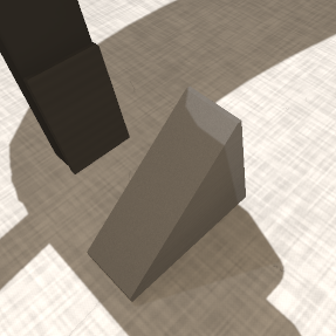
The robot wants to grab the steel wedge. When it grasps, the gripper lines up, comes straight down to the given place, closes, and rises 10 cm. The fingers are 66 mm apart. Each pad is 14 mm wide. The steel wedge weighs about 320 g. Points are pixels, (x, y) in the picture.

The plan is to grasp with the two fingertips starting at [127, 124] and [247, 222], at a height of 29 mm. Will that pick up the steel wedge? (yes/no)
yes
